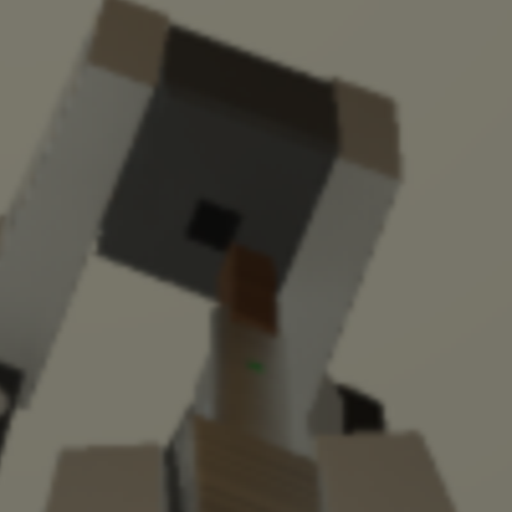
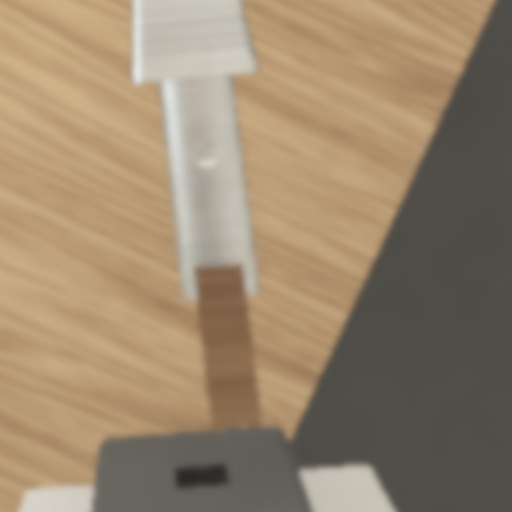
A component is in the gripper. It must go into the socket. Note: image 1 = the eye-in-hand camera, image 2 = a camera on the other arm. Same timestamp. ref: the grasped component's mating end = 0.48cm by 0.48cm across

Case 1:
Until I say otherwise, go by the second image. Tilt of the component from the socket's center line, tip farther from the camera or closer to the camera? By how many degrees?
closer, 4°
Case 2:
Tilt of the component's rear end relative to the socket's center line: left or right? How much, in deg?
0°
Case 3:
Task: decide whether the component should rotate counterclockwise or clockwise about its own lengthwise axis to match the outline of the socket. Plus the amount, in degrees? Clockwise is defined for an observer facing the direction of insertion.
Hard to tell from this view: probably between 26° clockwise and 4° counterclockwise. A closer look or another angle would help.
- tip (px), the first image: [245, 268]
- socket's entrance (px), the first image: [213, 225]
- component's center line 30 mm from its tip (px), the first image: [251, 435]
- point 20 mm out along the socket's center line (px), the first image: [208, 332]
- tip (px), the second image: [235, 420]
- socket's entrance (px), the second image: [201, 476]
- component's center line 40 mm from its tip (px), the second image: [187, 17]
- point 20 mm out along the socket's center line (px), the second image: [178, 267]
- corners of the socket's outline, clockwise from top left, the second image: [174, 467], [225, 464], [229, 484], [175, 488]
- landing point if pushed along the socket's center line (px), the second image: [242, 475]
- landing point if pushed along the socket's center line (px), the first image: [245, 243]
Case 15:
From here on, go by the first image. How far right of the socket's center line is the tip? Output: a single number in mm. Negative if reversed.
4
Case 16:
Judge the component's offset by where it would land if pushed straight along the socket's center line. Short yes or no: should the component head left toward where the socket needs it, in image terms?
Yes
